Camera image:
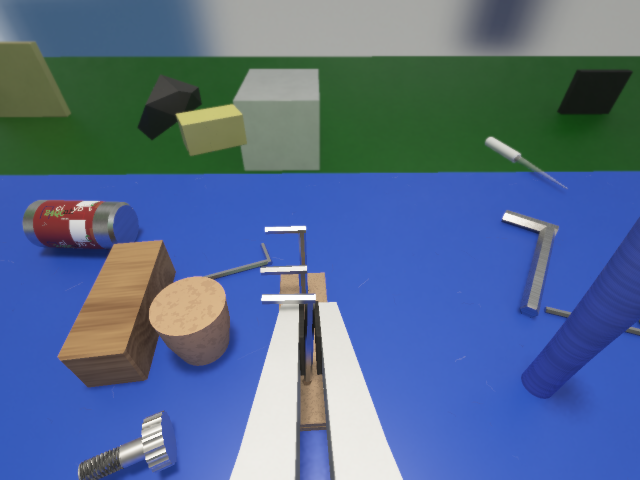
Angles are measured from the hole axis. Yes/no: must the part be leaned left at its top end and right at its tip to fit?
yes

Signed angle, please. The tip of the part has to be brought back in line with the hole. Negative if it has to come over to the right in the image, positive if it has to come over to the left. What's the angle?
-3°

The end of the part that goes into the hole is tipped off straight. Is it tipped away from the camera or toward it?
toward

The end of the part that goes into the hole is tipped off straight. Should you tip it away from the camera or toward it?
away
